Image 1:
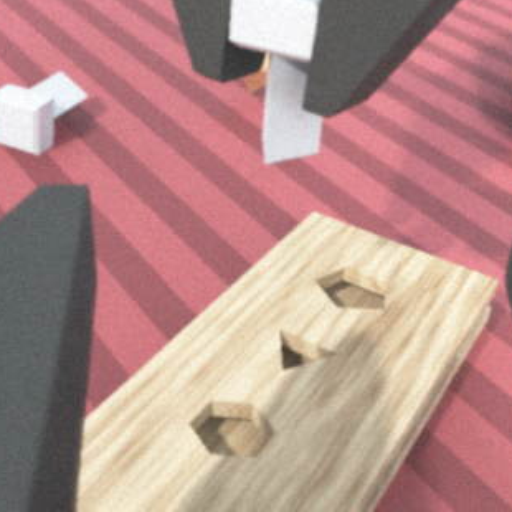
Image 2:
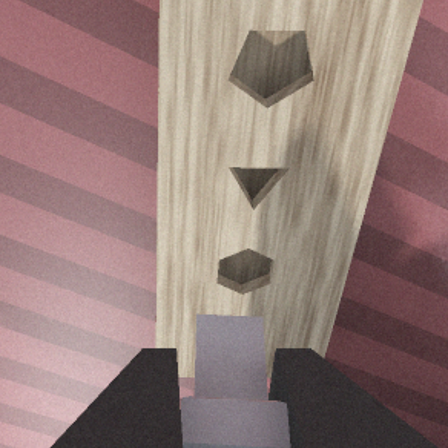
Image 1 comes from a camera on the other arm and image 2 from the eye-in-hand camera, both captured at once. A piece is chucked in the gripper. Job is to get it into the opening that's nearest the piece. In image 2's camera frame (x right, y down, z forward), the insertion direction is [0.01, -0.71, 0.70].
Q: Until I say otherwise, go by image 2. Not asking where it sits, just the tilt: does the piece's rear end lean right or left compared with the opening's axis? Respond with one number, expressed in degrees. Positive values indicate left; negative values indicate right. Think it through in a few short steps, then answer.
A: Tip at (228, 325)
20 mm back along its center line: (229, 438)
If it were straight, that would be at (238, 438)
The difference has a component of 8.3 px left
At about 7.75 px/mm, that's 8.3 / 7.75 = 1.1 mm
Its rear end leans asin(1.1 / 20) = 3° that way, so its tip points right
Final answer: 3
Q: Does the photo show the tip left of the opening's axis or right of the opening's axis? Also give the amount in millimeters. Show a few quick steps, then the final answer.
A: Tip at (228, 325), opening at (257, 182)
Gap along the axis ≈ 34.6 mm
Pushed straight in, it lands at (215, 188)
Its miss has a component of 42.3 px left
Scale that way ≈ 5.5 px/mm
Offset = 42.3 / 5.5 = 7.7 mm
Final answer: left, 7.7 mm
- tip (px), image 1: (281, 154)
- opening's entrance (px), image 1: (300, 350)
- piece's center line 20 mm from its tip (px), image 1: (292, 29)
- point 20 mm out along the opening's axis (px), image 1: (316, 248)
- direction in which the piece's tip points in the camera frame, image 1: [-0.04, 0.91, 0.40]
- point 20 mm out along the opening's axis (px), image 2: (269, 254)
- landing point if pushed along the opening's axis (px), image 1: (256, 337)
